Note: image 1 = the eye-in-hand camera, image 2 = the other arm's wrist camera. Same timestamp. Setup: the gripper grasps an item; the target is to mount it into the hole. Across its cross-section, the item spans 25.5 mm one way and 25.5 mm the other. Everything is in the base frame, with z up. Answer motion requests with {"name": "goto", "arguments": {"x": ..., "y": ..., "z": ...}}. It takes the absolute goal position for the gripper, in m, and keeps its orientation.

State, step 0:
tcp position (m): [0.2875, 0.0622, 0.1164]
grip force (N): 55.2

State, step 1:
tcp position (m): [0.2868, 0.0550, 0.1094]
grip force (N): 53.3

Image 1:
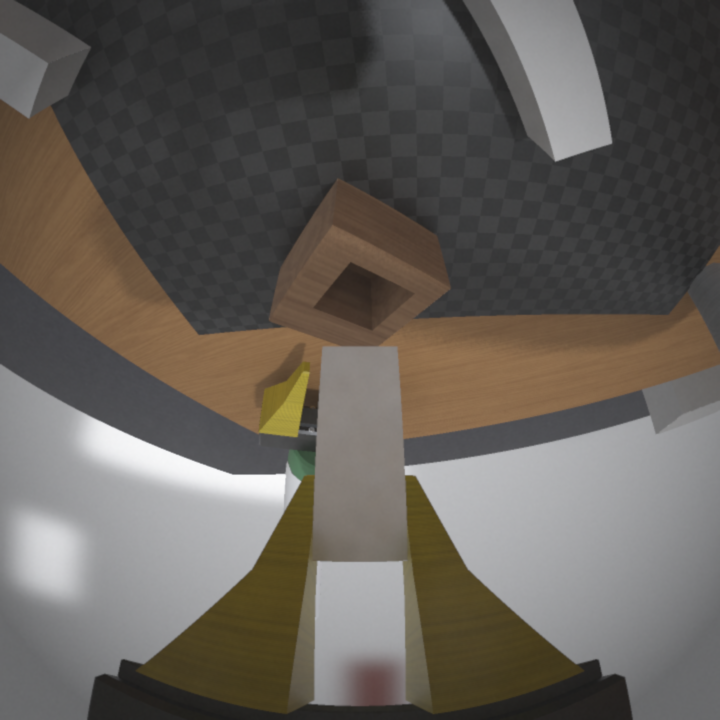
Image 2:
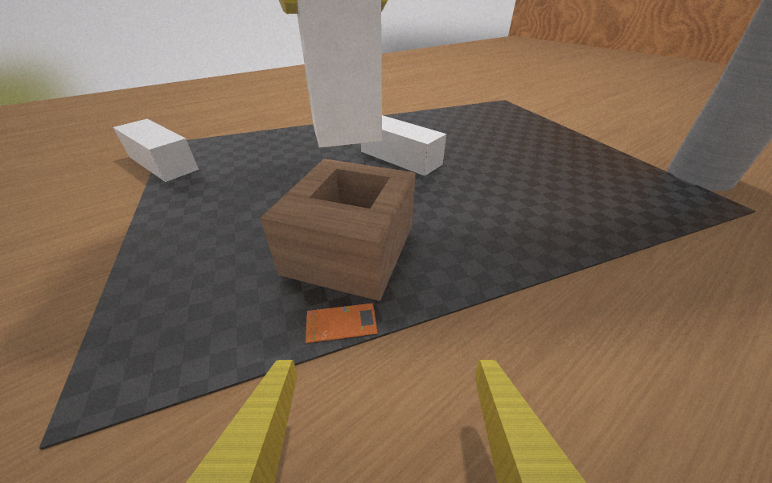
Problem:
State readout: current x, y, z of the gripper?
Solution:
[0.2868, 0.0550, 0.1094]

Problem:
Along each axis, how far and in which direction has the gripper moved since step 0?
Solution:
[-0.0007, -0.0072, -0.0070]

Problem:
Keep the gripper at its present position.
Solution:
{"name": "goto", "arguments": {"x": 0.2868, "y": 0.0550, "z": 0.1094}}
